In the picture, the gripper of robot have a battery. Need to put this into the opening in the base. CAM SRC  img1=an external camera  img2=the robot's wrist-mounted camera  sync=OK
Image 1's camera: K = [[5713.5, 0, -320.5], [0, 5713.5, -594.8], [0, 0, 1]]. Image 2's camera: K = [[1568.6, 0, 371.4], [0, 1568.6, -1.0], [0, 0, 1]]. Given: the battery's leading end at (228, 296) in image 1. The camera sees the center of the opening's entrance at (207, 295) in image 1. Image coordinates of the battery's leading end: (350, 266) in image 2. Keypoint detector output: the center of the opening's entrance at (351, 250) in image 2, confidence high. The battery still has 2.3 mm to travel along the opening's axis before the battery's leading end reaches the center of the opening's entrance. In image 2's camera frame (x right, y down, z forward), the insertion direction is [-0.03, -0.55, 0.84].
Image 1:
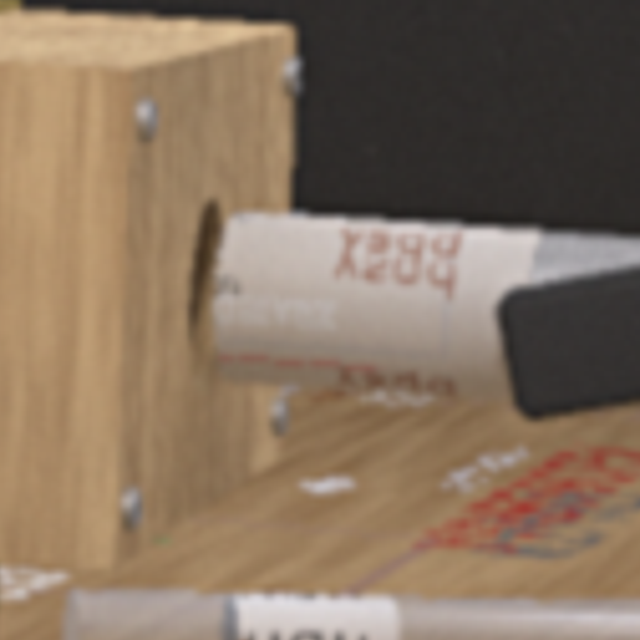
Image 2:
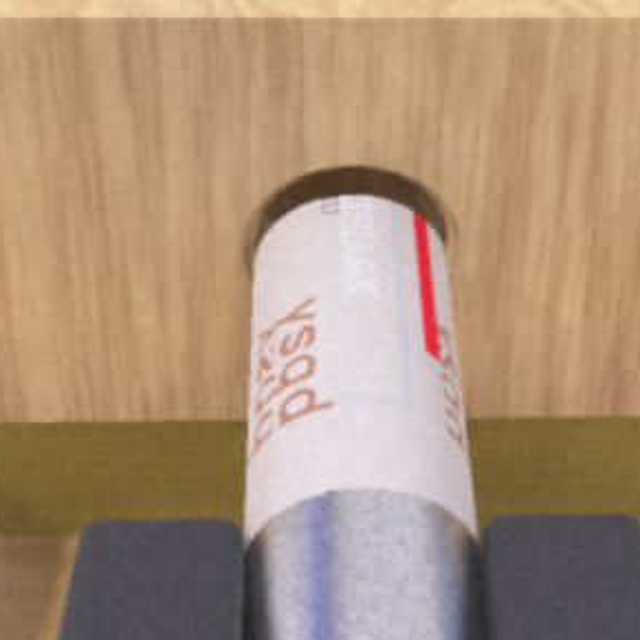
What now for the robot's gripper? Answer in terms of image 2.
It's lined up and straight, so push it straight in.
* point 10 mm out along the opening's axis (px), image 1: (298, 302)
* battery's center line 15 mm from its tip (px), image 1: (365, 306)
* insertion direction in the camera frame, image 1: [-0.96, -0.03, 0.28]
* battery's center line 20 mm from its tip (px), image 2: (356, 429)
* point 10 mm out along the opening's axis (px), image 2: (354, 325)
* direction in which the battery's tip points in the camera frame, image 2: [-0.04, -0.55, 0.84]
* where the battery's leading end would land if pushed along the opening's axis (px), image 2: (349, 249)
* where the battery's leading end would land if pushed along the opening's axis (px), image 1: (207, 295)

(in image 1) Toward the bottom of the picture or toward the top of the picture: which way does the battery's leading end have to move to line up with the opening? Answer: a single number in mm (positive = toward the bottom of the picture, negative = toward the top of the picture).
0
